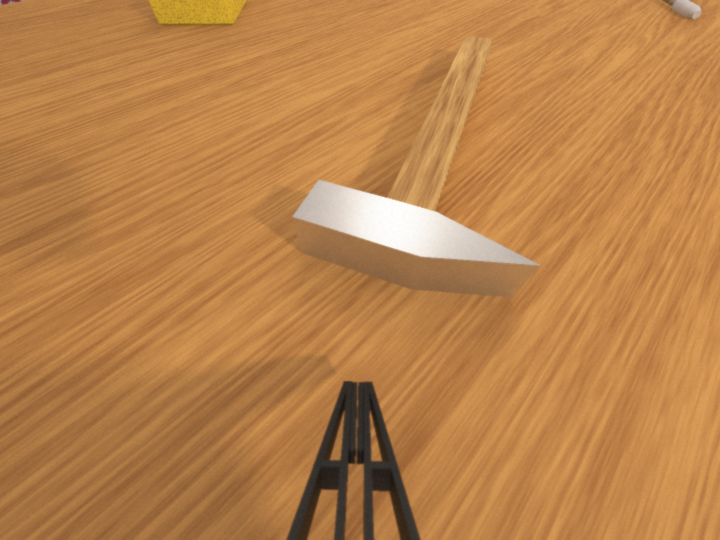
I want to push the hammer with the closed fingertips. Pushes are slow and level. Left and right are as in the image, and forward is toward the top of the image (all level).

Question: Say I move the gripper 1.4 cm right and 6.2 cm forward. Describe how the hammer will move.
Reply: It slides along with almost no turn.
